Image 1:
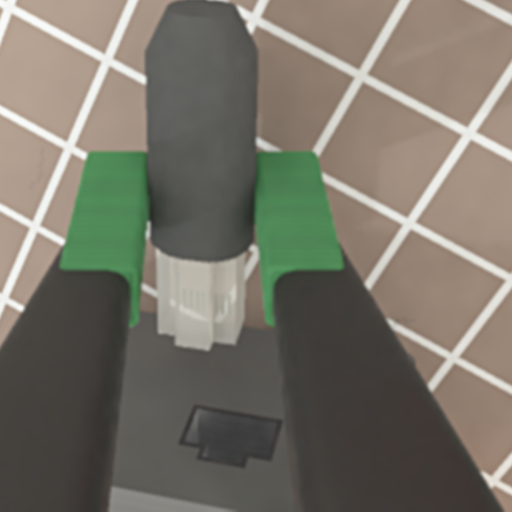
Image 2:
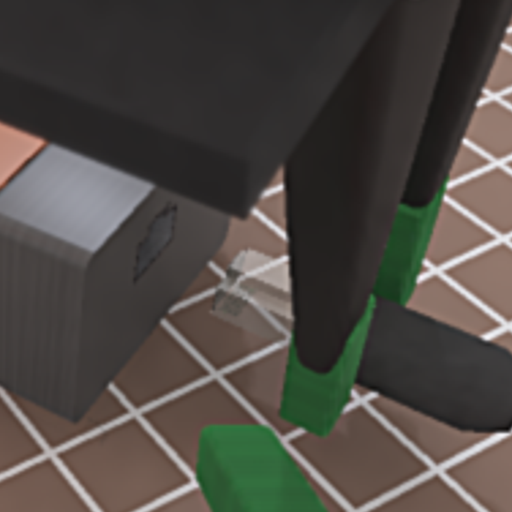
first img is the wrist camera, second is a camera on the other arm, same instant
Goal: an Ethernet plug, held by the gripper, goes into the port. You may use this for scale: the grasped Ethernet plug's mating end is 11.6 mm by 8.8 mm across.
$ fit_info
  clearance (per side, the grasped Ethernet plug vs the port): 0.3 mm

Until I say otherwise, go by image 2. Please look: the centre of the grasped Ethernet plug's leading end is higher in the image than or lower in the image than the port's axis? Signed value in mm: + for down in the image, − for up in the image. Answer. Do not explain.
1.3
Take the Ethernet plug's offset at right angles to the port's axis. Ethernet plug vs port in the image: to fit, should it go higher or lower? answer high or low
high
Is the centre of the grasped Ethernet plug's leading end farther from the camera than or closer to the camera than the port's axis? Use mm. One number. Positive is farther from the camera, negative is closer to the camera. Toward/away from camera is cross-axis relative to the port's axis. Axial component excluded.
10.1
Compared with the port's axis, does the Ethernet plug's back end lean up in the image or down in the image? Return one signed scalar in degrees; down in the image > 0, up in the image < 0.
0.9
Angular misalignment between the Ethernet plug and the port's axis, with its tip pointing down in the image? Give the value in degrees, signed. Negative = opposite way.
-0.9
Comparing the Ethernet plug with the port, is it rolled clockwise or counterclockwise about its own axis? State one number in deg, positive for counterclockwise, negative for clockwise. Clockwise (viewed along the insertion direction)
1.2
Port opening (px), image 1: x=231, y=432
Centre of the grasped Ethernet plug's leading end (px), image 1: x=201, y=326
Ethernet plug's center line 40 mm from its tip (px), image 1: x=201, y=76
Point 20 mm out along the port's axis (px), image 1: x=230, y=317
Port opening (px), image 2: x=155, y=242
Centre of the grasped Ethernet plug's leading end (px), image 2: x=229, y=280
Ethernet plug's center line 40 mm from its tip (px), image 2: x=461, y=380
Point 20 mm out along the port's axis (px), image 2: x=266, y=287
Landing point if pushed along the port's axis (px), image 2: x=168, y=256
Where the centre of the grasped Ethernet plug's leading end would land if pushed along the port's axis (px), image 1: x=202, y=389
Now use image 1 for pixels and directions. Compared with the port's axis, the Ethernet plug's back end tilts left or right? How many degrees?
Right, 0.9 degrees
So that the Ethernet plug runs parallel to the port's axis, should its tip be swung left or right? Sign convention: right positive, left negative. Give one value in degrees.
0.9
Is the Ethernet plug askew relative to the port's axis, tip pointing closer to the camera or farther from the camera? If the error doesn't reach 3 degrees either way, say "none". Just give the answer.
none
